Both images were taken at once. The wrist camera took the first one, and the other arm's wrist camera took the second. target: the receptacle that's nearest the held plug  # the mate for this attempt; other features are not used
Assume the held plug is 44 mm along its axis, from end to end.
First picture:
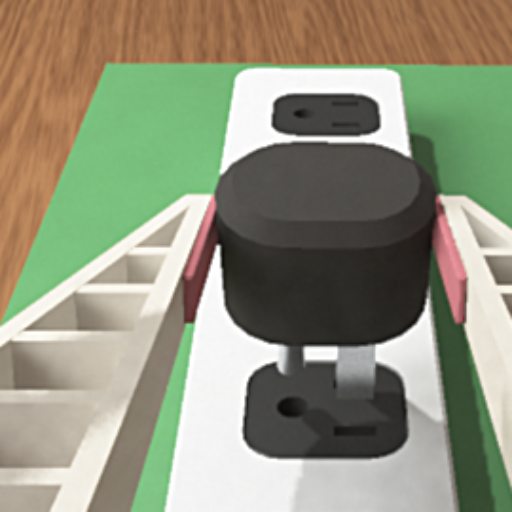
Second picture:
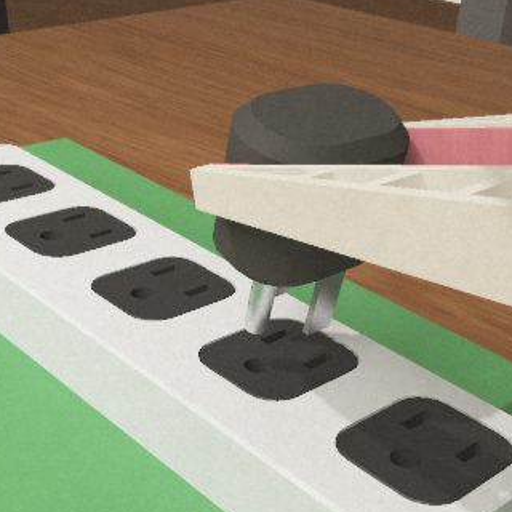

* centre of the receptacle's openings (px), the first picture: [325, 407]
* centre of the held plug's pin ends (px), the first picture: [325, 367]
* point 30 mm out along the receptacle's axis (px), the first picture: [326, 266]
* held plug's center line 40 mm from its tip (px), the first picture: [325, 197]
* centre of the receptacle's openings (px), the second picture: [279, 356]
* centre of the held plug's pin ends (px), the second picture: [276, 320]
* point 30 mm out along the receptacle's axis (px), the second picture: [288, 216]
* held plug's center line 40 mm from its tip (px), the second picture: [322, 132]
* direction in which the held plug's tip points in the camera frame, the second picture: [-0.20, 0.67, 0.71]
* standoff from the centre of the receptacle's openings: 8 mm
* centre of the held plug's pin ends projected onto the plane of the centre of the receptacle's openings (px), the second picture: [274, 353]
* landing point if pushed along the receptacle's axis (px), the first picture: [325, 402]

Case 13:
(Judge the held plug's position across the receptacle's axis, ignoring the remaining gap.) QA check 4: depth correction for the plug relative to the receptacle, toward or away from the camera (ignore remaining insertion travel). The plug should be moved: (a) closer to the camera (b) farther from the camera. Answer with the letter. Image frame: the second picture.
a

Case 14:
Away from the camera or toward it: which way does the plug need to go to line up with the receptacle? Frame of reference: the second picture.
toward

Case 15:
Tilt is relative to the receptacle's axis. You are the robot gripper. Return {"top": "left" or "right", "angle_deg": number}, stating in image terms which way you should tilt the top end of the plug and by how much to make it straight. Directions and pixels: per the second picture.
{"top": "left", "angle_deg": 8}

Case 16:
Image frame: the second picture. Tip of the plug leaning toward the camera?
No

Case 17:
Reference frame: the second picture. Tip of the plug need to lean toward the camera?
Yes

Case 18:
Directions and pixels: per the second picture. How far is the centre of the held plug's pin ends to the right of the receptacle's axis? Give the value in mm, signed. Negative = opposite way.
-1

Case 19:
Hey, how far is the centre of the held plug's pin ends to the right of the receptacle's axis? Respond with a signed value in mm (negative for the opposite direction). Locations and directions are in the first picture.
0

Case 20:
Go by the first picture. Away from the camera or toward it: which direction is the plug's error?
Away from the camera.

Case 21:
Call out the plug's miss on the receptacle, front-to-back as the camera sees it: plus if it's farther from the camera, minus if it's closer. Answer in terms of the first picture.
+1 mm
